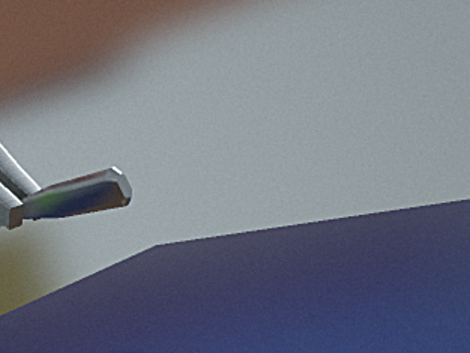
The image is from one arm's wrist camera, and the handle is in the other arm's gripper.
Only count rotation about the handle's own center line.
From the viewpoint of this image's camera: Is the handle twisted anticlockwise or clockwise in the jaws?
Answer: anticlockwise
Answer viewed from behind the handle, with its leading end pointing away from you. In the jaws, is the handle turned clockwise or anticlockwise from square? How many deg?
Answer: clockwise, 12°
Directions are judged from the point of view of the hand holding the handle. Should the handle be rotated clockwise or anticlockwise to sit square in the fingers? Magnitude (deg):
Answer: anticlockwise, 12°
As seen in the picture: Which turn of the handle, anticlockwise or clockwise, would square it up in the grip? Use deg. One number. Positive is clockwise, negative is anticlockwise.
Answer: 12
